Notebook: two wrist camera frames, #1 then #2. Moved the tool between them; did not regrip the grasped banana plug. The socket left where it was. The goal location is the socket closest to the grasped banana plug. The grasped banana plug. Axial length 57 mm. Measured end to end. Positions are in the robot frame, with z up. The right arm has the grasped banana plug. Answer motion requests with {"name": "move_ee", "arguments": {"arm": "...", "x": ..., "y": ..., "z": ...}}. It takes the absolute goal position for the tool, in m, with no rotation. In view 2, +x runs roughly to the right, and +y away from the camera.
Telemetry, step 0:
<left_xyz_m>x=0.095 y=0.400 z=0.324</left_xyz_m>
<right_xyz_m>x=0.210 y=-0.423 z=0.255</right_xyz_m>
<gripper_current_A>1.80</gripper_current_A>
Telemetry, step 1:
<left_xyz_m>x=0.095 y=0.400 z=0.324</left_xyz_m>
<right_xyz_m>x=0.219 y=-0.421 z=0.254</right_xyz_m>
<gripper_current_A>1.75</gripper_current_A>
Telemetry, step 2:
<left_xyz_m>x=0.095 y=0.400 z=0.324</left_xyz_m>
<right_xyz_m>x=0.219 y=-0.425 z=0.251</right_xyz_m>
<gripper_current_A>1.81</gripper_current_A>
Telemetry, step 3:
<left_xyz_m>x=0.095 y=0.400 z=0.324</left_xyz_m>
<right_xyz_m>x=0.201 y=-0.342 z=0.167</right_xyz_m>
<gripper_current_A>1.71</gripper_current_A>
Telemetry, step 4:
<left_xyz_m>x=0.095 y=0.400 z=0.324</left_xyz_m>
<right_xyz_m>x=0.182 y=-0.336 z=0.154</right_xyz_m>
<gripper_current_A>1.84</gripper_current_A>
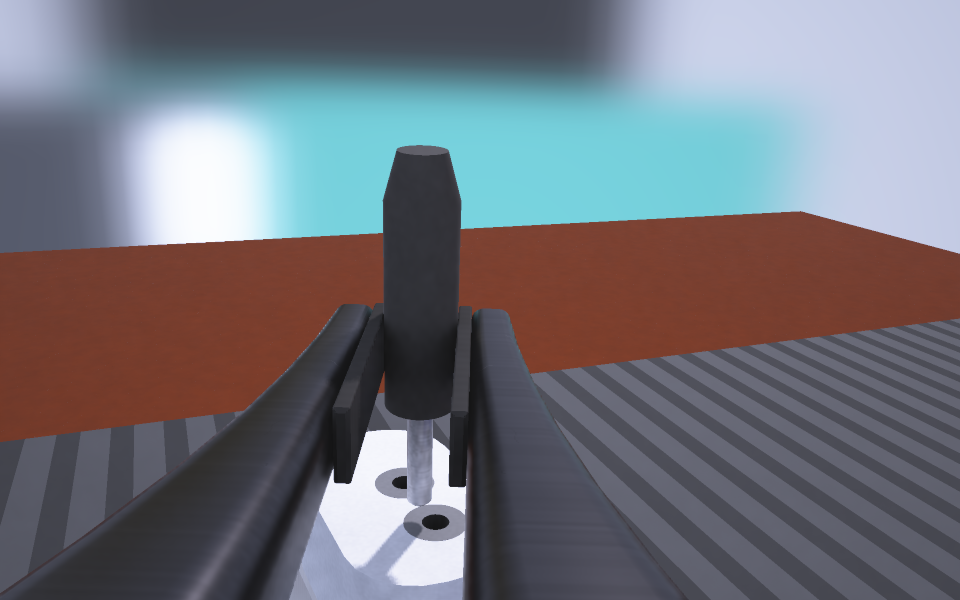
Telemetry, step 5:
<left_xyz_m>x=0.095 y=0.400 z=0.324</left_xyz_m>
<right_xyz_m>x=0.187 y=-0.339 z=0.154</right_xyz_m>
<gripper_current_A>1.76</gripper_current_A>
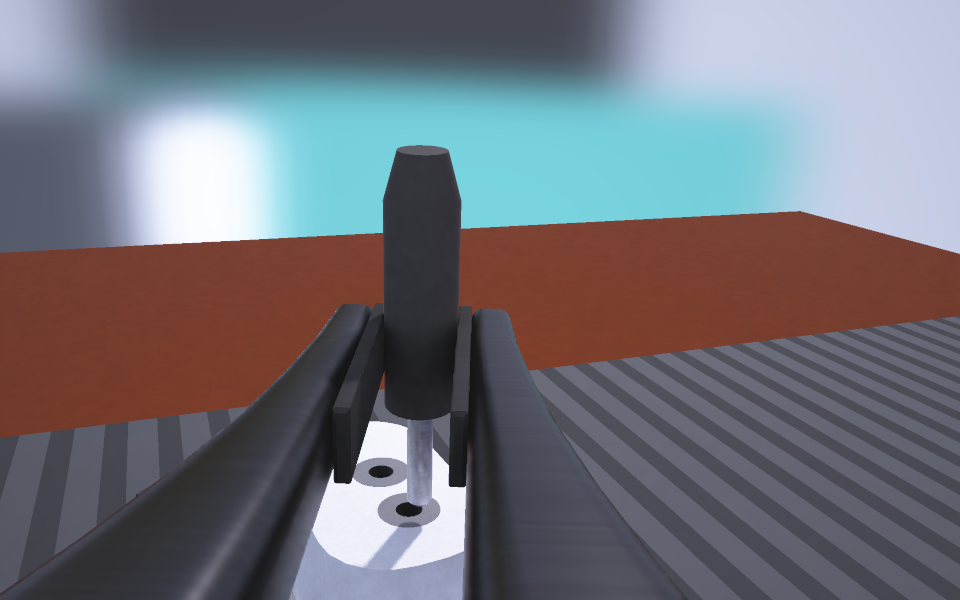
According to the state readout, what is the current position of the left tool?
x=0.095 y=0.400 z=0.324

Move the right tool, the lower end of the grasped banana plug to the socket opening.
{"name": "move_ee", "arguments": {"arm": "right", "x": 0.185, "y": -0.336, "z": 0.151}}
